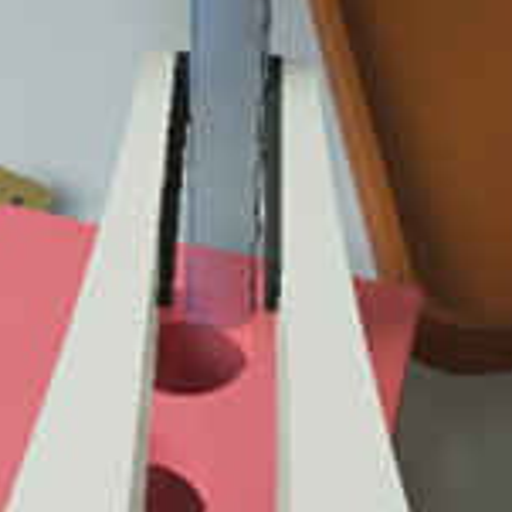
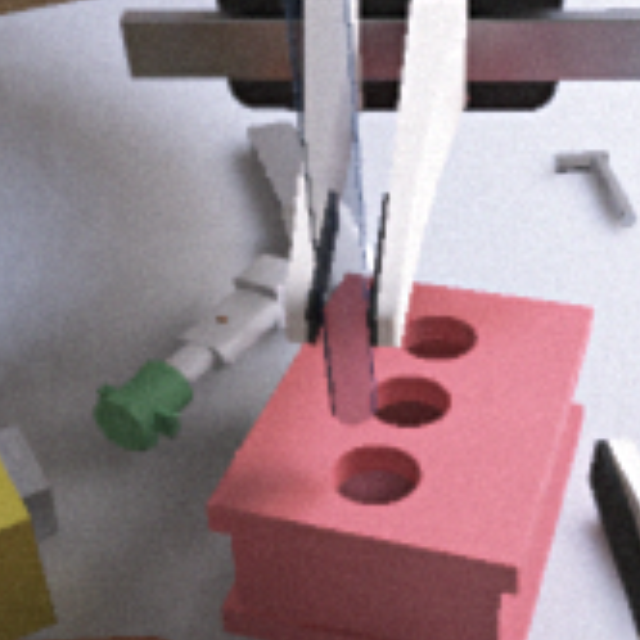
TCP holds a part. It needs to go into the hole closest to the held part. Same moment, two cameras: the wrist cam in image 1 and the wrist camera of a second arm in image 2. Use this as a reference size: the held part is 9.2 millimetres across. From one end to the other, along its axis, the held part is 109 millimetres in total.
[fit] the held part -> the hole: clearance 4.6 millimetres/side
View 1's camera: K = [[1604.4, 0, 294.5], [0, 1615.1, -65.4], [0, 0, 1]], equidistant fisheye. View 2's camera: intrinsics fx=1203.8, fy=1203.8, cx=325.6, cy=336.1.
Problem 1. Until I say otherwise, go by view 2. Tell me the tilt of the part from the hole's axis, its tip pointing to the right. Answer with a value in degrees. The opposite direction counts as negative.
1
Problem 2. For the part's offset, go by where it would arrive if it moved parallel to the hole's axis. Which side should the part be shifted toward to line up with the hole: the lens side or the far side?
the lens side
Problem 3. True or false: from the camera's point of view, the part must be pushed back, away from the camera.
False
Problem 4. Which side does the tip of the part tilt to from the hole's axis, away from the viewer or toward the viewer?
away
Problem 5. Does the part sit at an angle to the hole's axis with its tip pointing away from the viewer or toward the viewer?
away
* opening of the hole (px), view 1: [184, 341]
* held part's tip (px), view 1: [220, 308]
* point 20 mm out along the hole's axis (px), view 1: [186, 242]
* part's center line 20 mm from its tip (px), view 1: [224, 172]
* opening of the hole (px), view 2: [375, 474]
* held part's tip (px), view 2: [353, 406]
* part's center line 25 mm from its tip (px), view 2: [346, 325]
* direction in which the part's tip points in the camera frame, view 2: [0.07, 0.64, 0.77]
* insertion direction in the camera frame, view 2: [0.05, 0.82, 0.57]
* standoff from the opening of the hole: 13 mm
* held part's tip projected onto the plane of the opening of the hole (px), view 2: [355, 457]
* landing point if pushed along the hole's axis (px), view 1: [217, 371]
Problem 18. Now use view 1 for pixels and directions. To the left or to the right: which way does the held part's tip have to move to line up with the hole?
left
